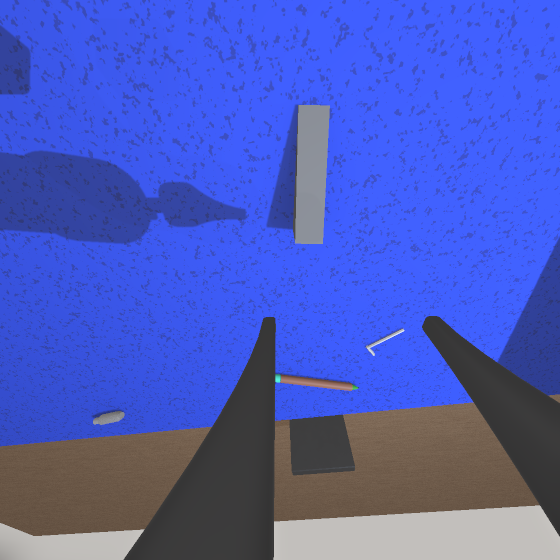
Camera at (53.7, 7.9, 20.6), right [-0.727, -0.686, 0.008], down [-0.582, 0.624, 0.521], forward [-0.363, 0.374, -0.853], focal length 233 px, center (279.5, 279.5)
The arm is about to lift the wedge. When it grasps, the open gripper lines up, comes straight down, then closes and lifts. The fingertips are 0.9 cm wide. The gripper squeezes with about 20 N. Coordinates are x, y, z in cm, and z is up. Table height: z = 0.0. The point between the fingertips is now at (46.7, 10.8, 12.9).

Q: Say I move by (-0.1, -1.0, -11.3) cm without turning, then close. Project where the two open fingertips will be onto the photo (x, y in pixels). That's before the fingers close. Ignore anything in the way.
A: (285, 225) and (362, 225)

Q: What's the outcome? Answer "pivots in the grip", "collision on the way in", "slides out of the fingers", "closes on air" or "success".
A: success
